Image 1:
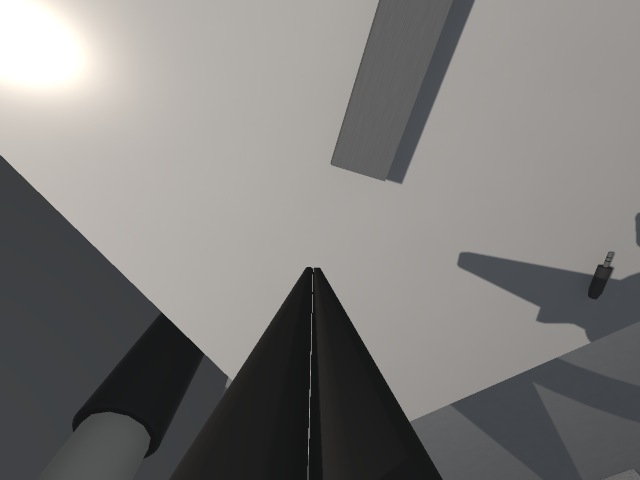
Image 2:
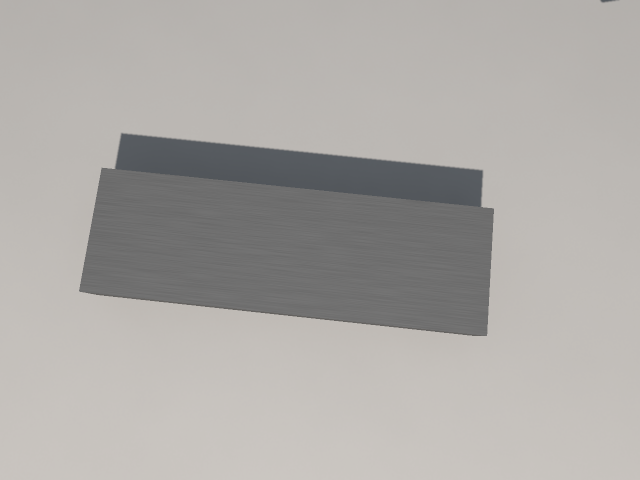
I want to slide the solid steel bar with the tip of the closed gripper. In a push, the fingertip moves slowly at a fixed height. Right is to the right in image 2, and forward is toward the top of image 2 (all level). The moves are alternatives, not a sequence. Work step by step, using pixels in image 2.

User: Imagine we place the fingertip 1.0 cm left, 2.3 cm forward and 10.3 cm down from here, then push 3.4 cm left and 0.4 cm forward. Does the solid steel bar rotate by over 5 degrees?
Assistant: Center of mass: (290, 253)
Path: (570, 280) to (467, 269)
Looking along the push, its line passes 0.1 cm right of the center of mass.
That leaves almost no lever to turn it.
Answer: No

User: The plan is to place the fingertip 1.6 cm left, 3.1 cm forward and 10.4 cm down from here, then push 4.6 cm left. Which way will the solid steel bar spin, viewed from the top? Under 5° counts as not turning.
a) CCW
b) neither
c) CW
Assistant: Center of mass: (290, 253)
Path: (547, 258) to (410, 257)
Looking along the push, its line passes 0.1 cm left of the center of mass.
That leaves almost no lever to turn it.
Answer: b

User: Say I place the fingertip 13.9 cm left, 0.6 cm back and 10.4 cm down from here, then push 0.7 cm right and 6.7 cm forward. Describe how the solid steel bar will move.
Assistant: Center of mass: (290, 253)
Path: (180, 369) to (209, 172)
Looking along the push, its line passes 3.1 cm left of the center of mass.
Pushing on the left turns it clockwise.
Answer: It slides, and turns clockwise by about 40° (seen from above).

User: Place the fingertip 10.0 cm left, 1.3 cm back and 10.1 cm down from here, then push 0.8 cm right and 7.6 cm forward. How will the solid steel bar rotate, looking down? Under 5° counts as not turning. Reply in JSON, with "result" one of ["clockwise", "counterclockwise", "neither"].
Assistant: Center of mass: (290, 253)
Path: (299, 393) to (324, 164)
Looking along the push, its line passes 0.8 cm right of the center of mass.
Pushing on the right turns it counterclockwise.
Answer: {"result": "counterclockwise"}
